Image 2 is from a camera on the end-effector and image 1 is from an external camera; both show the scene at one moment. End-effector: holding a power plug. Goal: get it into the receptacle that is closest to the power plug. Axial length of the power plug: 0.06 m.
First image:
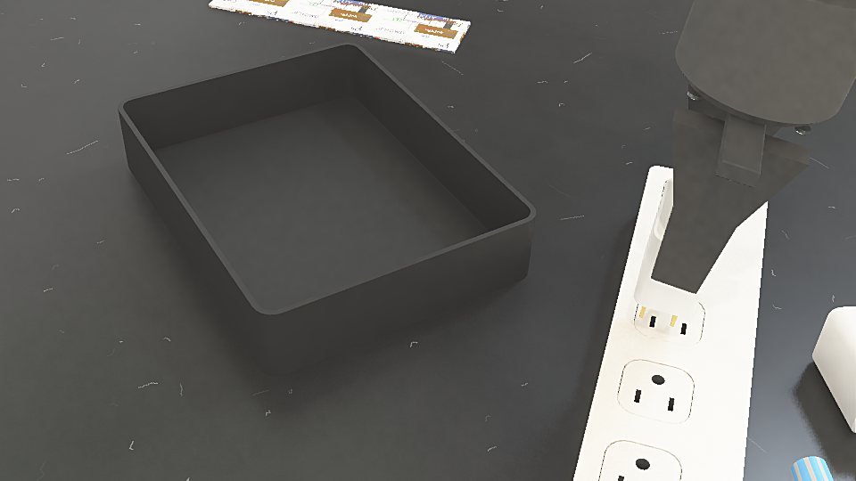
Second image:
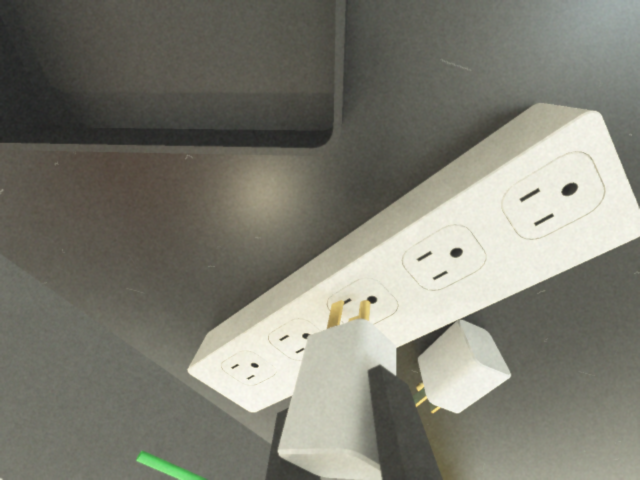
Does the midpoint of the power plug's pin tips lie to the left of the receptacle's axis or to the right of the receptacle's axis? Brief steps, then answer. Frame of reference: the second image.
Leading end at (355, 306), receptacle at (362, 305)
Gap along the axis ≈ 4.6 mm
Pushed straight in, it lands at (354, 299)
Its miss has a component of 7.0 px to the left
Scale that way ≈ 2.11 px/mm
Offset = 7.0 / 2.11 = 3.3 mm
Answer: left

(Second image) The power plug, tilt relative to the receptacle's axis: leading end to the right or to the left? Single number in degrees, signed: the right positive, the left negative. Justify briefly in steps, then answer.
Leading end at (355, 306)
50 mm back along its center line: (338, 429)
If it were straight, that would be at (357, 421)
The difference has a component of 19.7 px to the left
At about 3.15 px/mm, that's 19.7 / 3.15 = 6.3 mm
Its rear end leans asin(6.3 / 50) = 7° that way, so its leading end points to the right
Answer: +7

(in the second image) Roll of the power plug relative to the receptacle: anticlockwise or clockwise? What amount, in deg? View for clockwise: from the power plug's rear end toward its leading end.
clockwise, 1°

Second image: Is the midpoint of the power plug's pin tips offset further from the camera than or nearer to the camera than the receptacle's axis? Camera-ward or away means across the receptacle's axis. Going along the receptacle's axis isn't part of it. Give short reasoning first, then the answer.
The second image: leading end at (355, 306), receptacle at (362, 305)
The first image: leading end at (659, 307), receptacle at (669, 317)
Let g be the gap along the axis, d the offset away from the second image's camera, and s the offset to the right in the second image
s ≈ -3.3 mm
In the second image it looks 0.4 mm out along the axis: 0.69 g + 0.73 d + 0.01 s = 0.4
In the first image it looks 2.9 mm out along the axis: 0.74 g - 0.37 d + 0.56 s = 2.9
Solving: g = 4.6 mm, d = -3.7 mm
Answer: nearer

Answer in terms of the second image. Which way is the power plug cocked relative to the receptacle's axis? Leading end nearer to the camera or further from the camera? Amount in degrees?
nearer, 9°

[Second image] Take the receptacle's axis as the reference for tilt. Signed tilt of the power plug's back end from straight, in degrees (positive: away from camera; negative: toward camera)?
+9°
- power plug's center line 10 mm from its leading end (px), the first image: (664, 292)
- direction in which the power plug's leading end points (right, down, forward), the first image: [-0.03, 0.62, 0.78]
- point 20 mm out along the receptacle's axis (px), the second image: (363, 339)
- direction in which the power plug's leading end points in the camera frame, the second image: [0.20, -0.63, 0.75]
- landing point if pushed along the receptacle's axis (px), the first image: (657, 315)
